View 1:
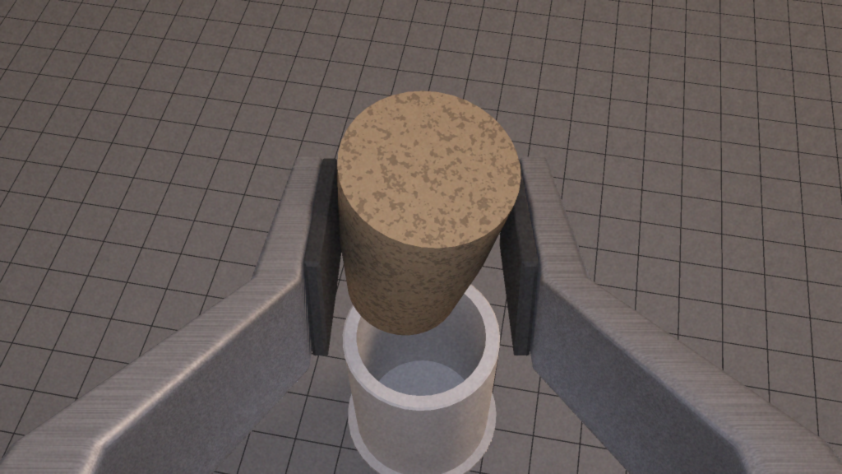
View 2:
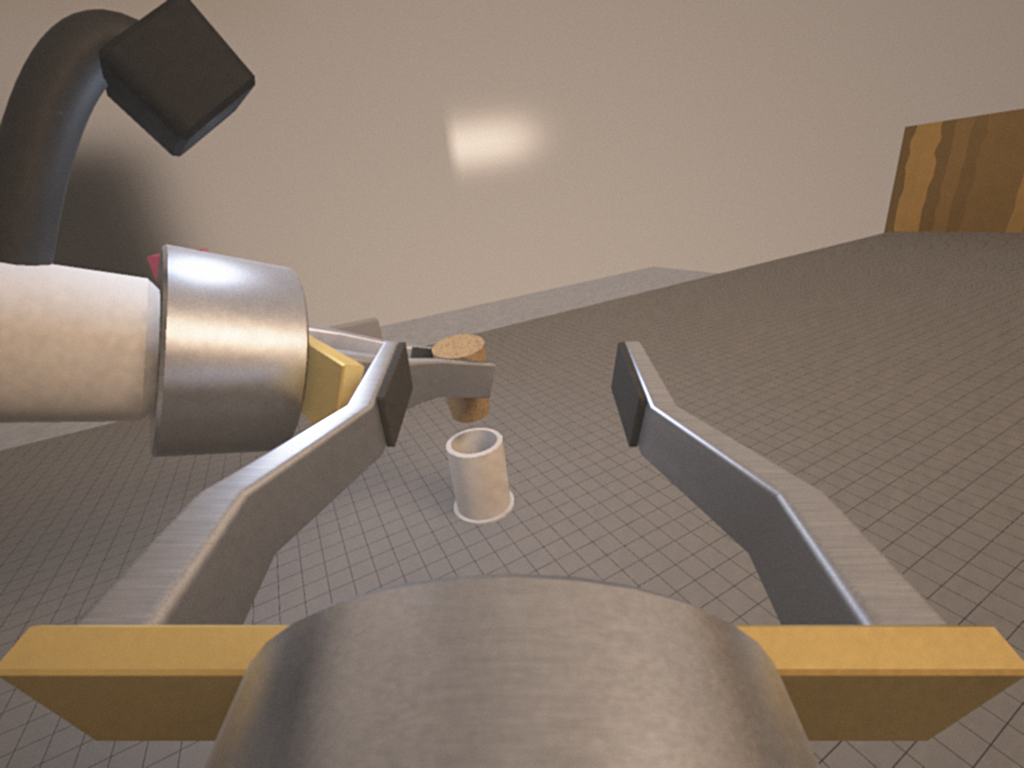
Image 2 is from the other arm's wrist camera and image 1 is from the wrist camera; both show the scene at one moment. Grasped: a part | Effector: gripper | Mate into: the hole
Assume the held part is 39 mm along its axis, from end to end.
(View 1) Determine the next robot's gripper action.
Tilt the part's top 7° left and 6° away from the camera, pivoting on its tip. Move the part 3.0 mm right and 2.6 mm towards the camera. Then guide it straight in.
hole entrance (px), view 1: (421, 334)
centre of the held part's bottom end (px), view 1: (403, 282)
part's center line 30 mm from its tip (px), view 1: (422, 197)
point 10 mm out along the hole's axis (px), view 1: (420, 310)
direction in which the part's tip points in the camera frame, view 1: [-0.11, 0.46, 0.88]
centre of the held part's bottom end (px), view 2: (470, 411)
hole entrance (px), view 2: (474, 441)
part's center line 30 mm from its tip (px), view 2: (461, 361)
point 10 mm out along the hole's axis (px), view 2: (471, 424)
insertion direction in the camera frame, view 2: [0.11, 0.92, 0.38]
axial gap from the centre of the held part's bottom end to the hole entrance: 15.8 mm
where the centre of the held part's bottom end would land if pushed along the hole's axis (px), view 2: (474, 437)
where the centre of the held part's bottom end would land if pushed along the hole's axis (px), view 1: (405, 323)
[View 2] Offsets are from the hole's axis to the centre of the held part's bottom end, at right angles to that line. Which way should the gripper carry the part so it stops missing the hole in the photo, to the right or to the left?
It should carry it to the left.
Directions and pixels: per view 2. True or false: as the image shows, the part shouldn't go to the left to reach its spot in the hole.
False
